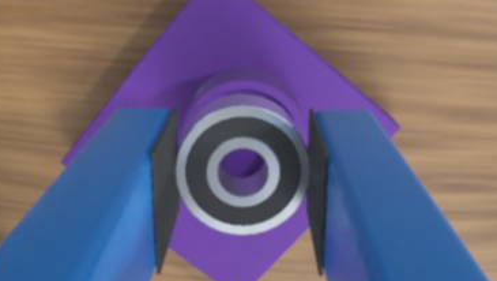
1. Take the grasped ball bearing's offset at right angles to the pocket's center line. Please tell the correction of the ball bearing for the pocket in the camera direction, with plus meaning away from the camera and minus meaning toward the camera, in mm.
+3.5 mm

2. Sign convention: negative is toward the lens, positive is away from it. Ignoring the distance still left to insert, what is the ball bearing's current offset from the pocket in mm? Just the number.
-3.5

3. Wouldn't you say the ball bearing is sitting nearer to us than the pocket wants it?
Yes
